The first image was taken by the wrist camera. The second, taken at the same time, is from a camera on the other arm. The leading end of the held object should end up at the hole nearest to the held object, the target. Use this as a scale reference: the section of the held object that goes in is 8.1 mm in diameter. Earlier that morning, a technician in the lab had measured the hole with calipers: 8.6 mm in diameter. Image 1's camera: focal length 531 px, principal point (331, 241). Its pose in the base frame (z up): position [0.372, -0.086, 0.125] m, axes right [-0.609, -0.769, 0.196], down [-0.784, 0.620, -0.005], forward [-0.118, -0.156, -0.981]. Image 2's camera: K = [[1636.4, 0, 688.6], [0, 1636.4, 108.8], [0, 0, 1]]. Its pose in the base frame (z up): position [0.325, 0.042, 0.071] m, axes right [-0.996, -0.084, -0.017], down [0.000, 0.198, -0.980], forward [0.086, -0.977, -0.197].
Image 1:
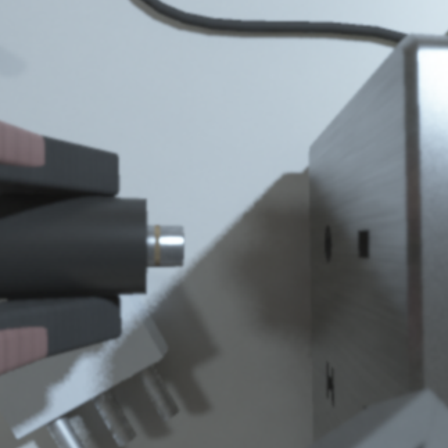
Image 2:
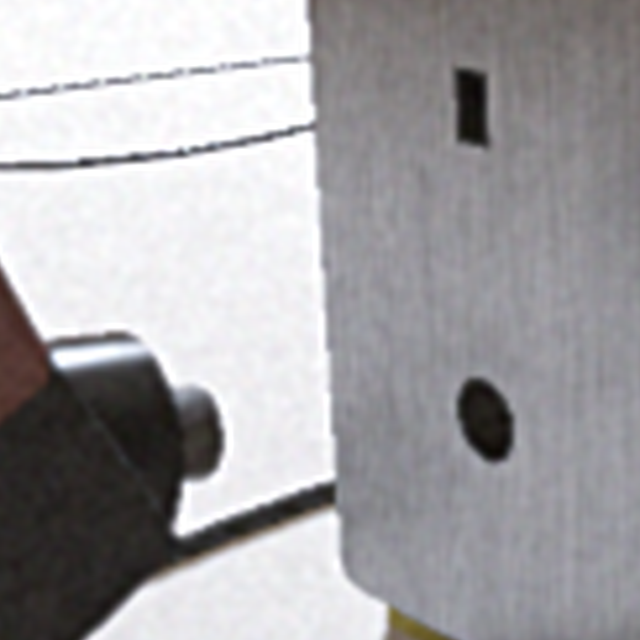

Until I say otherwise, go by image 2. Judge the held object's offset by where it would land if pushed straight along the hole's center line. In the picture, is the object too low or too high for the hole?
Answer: It's too high in the picture.
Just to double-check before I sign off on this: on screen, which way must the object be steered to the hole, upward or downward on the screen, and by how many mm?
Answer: Downward, 7.5 mm
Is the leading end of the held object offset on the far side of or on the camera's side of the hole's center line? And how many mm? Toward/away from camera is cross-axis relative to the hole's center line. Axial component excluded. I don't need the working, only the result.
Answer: camera's side, 3.6 mm
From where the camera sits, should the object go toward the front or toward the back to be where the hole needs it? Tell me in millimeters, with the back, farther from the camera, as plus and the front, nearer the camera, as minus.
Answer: +3.6 mm
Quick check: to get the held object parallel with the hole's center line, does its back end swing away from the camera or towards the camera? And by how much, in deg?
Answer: away, 3°
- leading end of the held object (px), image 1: (183, 246)
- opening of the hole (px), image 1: (328, 244)
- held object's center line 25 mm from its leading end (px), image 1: (36, 246)
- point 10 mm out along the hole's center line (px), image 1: (282, 244)
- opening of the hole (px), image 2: (485, 420)
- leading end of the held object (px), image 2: (199, 432)
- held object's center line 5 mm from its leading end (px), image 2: (143, 442)
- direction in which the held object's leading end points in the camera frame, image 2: [0.68, -0.01, 0.73]
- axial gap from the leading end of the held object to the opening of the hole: 30.0 mm
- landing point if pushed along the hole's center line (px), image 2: (481, 337)
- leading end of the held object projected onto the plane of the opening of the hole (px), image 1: (335, 243)
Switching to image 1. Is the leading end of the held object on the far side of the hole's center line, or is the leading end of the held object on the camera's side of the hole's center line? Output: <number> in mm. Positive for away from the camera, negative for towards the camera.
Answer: -8.3
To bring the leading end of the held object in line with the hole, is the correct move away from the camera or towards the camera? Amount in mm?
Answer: away, 8.3 mm
